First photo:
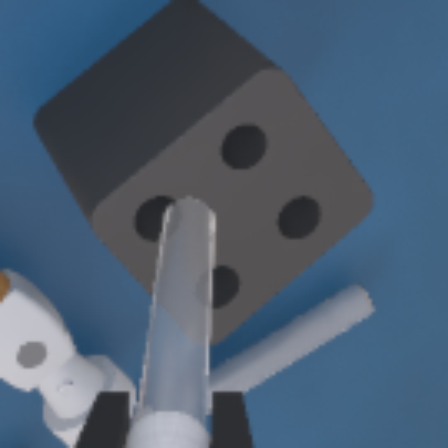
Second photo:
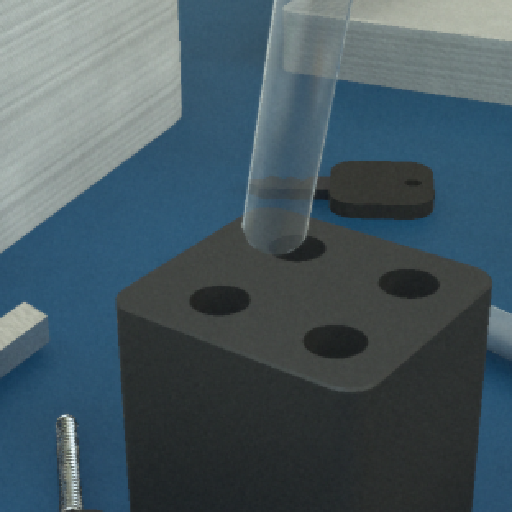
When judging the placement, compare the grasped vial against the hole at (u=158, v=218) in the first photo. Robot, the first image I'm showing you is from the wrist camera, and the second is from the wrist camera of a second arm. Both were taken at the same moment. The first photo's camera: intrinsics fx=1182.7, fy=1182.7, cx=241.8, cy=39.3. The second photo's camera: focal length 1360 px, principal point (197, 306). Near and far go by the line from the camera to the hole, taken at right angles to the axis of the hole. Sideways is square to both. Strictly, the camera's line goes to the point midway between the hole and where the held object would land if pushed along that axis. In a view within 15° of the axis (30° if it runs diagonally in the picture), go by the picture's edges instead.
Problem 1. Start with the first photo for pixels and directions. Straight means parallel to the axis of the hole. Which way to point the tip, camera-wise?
Toward the camera.
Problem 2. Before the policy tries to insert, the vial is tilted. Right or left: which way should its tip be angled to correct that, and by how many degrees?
Left, 18.1 degrees
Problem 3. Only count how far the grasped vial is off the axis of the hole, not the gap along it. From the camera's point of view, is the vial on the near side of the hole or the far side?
The near side.
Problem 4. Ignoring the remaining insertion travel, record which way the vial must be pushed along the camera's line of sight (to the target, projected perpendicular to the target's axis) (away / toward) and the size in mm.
Away, 8.1 mm
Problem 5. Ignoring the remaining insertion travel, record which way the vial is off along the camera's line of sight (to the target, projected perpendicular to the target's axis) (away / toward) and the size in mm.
Toward, 8.1 mm
